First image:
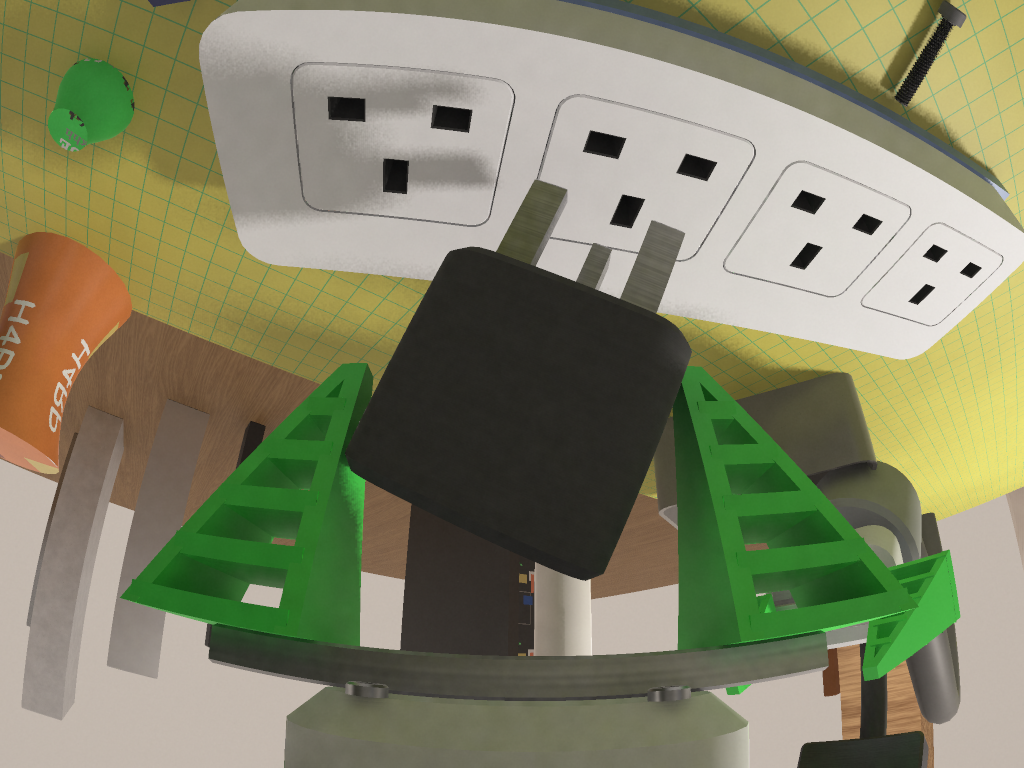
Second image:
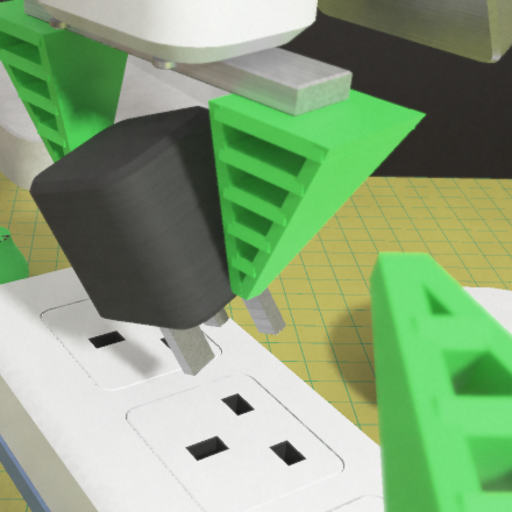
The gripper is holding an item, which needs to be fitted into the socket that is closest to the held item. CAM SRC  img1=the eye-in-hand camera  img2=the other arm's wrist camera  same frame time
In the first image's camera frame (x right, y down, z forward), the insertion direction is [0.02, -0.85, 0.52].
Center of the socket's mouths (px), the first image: (637, 188)
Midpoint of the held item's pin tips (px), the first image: (604, 235)
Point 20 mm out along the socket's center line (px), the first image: (651, 248)
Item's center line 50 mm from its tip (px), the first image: (496, 476)
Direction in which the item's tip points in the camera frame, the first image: [0.41, -0.89, 0.21]
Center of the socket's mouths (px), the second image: (231, 439)
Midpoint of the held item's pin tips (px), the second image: (220, 348)
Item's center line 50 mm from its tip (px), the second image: (131, 179)
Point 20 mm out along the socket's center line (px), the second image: (238, 376)
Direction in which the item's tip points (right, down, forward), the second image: [0.45, 0.82, 0.35]
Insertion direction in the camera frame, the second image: [-0.03, 0.86, 0.51]
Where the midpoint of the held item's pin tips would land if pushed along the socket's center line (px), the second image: (214, 413)
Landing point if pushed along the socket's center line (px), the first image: (595, 172)
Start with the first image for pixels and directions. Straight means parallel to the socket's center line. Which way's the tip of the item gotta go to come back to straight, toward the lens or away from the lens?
Away
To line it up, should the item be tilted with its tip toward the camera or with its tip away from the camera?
Tilt it 10° with its tip away from the camera.
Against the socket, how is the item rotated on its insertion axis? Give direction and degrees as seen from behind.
Anticlockwise 11°
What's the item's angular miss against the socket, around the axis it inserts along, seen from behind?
11 degrees counterclockwise
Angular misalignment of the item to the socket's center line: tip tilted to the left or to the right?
Right
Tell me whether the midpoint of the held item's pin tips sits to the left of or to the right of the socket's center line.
Left
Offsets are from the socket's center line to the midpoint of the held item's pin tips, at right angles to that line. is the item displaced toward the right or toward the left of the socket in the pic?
toward the left
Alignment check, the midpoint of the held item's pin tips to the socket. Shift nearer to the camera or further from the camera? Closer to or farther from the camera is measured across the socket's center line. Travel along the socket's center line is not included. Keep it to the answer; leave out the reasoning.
Further
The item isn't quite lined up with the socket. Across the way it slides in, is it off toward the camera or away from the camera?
toward
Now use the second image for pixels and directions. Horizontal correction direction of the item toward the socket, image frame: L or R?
R
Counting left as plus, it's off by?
5.1 mm
